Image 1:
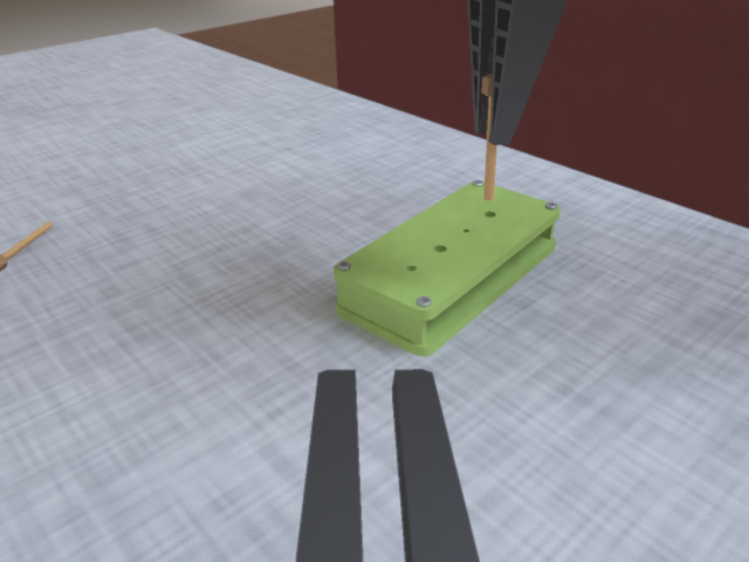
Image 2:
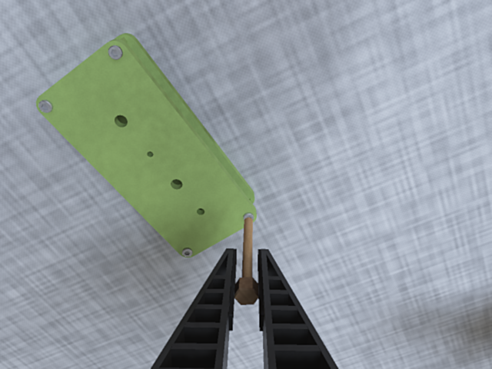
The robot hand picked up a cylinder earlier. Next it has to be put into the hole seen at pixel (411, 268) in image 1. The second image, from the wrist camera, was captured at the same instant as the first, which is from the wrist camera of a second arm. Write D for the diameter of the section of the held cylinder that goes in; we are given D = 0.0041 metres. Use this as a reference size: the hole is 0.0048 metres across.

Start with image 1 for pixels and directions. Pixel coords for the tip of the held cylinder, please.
[488, 199]
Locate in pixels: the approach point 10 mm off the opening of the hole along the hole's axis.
[411, 249]
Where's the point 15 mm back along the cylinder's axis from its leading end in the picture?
[490, 164]
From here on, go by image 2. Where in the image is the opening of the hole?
[200, 211]
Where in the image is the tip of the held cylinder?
[248, 220]
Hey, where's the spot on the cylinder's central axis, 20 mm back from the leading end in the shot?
[247, 247]
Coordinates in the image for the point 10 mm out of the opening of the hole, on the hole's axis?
[199, 221]
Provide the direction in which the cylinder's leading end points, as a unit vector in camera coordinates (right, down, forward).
[0.01, -0.49, 0.87]
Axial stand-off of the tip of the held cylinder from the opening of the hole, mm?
44.3 mm
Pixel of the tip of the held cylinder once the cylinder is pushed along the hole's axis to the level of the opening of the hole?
[244, 176]
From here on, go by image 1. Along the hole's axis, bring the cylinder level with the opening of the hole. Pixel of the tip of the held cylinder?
[481, 289]
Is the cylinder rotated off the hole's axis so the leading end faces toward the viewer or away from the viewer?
Toward
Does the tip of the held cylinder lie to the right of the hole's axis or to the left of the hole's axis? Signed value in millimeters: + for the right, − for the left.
31.9
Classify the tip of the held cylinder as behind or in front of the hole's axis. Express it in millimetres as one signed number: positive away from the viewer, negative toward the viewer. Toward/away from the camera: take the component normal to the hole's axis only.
-15.3
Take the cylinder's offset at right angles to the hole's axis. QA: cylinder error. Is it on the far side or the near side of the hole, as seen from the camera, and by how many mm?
Near side, 15.3 mm
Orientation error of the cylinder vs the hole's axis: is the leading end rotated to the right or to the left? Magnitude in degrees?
Right, 1 deg
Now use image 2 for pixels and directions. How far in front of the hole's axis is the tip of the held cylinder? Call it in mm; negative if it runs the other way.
24.9
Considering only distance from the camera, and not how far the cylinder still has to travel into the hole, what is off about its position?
It is too close to the camera
